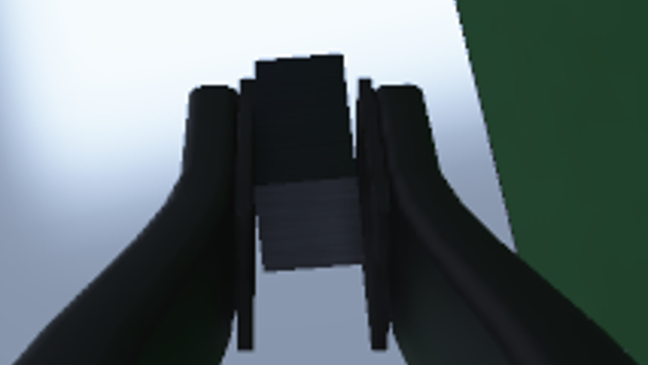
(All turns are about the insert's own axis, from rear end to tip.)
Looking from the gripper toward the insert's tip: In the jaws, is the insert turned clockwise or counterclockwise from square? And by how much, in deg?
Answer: Counterclockwise, 5°
